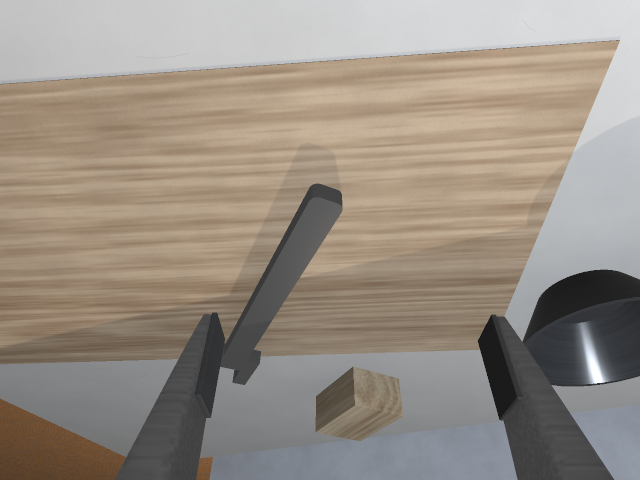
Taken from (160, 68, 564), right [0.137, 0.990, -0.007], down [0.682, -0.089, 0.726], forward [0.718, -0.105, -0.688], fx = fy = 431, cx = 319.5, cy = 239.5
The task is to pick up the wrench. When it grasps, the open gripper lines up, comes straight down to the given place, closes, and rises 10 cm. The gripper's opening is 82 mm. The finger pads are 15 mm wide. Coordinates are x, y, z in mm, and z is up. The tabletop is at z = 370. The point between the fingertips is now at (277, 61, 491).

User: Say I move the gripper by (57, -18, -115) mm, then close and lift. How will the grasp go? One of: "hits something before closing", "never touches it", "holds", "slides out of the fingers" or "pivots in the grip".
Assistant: pivots in the grip

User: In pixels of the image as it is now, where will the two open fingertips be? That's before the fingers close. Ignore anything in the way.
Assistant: (253, 212) and (391, 213)

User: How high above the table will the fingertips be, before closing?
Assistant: 6 mm
